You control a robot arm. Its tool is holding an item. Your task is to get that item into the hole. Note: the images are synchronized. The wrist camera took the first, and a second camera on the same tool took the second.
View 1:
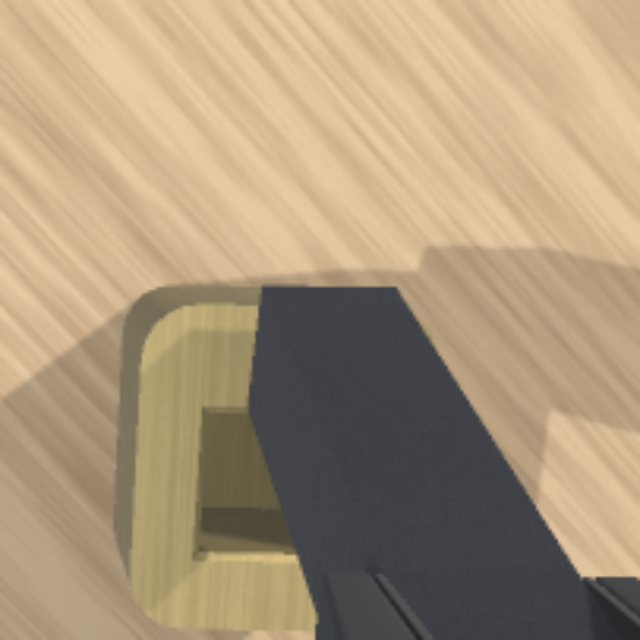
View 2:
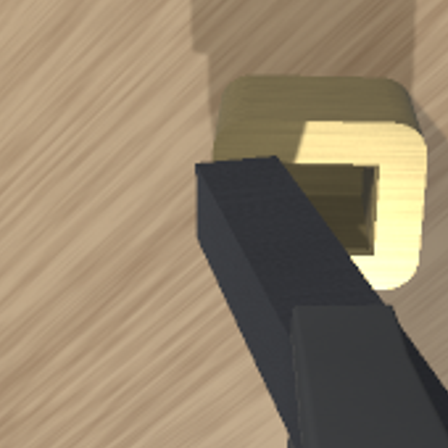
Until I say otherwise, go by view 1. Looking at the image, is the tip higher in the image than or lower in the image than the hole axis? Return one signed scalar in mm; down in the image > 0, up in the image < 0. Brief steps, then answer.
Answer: Tip at (319, 348), hole at (276, 486)
Gap along the axis ≈ 2.5 mm
Pushed straight in, it lands at (315, 346)
Its miss has a component of 140.2 px up in the image
Scale that way ≈ 7.6 px/mm
Offset = 140.2 / 7.6 = 18.4 mm
Final answer: -18.4
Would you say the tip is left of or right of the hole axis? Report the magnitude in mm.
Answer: right, 4.0 mm
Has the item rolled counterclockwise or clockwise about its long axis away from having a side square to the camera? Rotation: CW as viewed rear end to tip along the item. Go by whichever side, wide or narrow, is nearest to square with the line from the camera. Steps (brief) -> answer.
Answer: Across its tip, its midline runs from (254, 347) to (385, 349)
Square to the camera, that would run from (259, 378) to (382, 318)
So it's rolled about 30° clockwise
Final answer: clockwise
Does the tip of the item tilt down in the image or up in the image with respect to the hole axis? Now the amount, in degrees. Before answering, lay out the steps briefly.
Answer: Tip at (319, 348)
50 mm back along its center line: (416, 554)
If it were straight, that would be at (434, 416)
The difference has a component of 142.3 px down in the image
At about 10.2 px/mm, that's 142.3 / 10.2 = 14.0 mm
Its rear end leans asin(14.0 / 50) = 16° that way, so its tip points up in the image
Final answer: up, 16°
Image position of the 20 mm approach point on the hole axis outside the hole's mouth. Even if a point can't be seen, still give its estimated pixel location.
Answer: (307, 522)
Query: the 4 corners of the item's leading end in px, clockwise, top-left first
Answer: (261, 285), (396, 287), (375, 409), (246, 407)
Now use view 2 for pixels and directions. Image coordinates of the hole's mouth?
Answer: (326, 210)
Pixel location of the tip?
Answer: (236, 197)
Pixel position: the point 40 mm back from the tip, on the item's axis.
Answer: (292, 292)
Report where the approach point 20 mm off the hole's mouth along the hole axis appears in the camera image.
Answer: (330, 255)
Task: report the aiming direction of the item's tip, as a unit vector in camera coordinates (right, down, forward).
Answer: [-0.22, -0.37, 0.90]
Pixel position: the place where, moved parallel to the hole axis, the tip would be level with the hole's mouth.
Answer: (236, 192)
